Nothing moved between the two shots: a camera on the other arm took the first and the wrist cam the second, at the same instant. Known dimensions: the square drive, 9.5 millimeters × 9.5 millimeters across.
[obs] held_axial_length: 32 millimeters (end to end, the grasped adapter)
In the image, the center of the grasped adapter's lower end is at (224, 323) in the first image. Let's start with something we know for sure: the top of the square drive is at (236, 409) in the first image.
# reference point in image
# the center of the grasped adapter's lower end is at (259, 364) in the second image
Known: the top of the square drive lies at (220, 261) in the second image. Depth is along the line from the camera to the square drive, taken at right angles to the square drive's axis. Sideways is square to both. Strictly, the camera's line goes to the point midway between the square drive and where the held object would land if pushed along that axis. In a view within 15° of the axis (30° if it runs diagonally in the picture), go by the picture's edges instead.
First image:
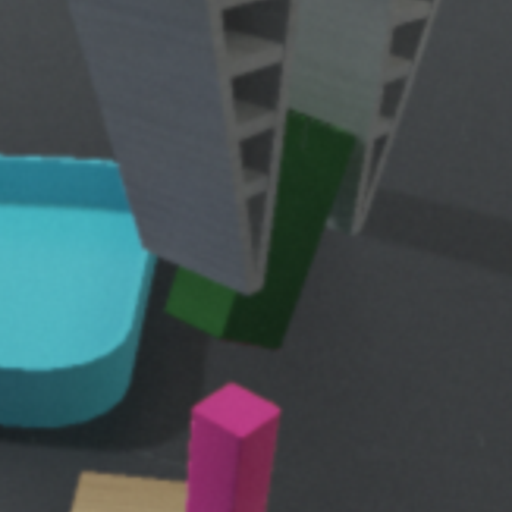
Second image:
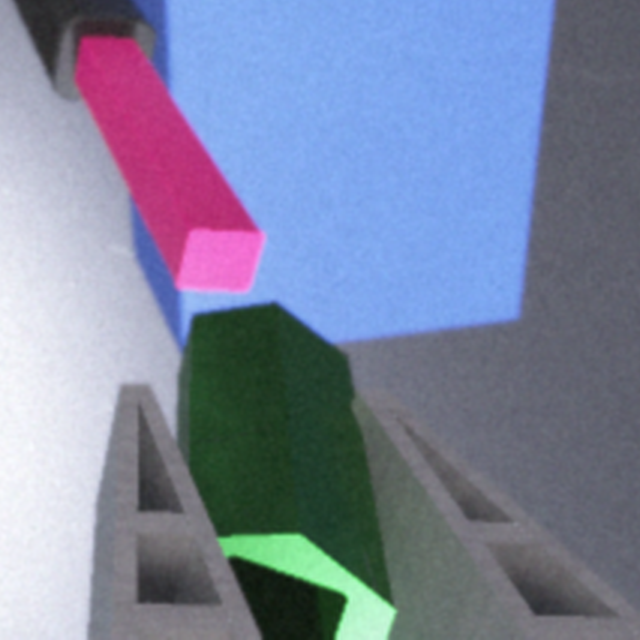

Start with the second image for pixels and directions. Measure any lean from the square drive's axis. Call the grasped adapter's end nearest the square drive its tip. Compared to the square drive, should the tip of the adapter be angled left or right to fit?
Left.

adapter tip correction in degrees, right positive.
-17

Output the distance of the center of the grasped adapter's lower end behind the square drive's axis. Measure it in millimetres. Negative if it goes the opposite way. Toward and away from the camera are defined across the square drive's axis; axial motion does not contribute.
3.1

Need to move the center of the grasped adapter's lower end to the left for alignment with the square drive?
No

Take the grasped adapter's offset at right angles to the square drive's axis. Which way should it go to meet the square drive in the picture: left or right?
Right

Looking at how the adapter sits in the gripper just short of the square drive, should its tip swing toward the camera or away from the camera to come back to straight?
Its tip should swing 13° toward the camera.
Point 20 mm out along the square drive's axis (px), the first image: (249, 293)
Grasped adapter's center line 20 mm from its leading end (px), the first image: (269, 192)
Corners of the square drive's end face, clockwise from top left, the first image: (191, 409), (231, 383), (281, 410), (242, 437)
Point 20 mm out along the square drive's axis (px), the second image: (292, 386)
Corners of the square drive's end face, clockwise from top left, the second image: (190, 229), (265, 233), (248, 291), (176, 288)
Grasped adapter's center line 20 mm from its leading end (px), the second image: (269, 504)
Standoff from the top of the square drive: 13.3 mm
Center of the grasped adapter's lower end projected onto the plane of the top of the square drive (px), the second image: (214, 283)
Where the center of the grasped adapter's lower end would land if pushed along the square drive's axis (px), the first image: (217, 399)
